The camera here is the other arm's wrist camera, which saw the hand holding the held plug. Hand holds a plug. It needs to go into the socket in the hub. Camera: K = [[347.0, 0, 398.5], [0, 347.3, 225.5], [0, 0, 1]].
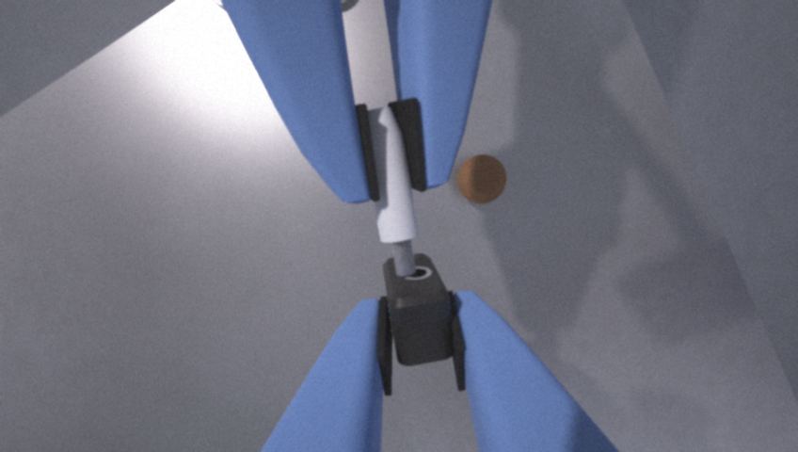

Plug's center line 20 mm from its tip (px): [394, 204]
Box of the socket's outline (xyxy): [406, 268, 426, 277]

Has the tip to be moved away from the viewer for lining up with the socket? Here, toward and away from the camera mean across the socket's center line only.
Yes

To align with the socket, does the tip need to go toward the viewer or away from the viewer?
Away
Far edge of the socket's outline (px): [416, 268]
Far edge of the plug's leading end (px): [406, 273]
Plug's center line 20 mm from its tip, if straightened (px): [398, 205]
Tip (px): [407, 275]

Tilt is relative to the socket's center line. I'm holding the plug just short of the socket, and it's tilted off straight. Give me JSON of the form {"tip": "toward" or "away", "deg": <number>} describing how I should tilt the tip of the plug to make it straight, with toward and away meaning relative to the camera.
{"tip": "away", "deg": 8}

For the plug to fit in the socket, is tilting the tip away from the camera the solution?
Yes

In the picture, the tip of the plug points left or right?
right

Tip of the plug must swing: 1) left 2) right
1
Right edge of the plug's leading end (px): [413, 274]
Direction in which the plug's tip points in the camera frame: [0.18, 0.97, 0.17]
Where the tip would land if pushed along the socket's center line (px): [408, 285]
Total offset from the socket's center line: 7.5 mm
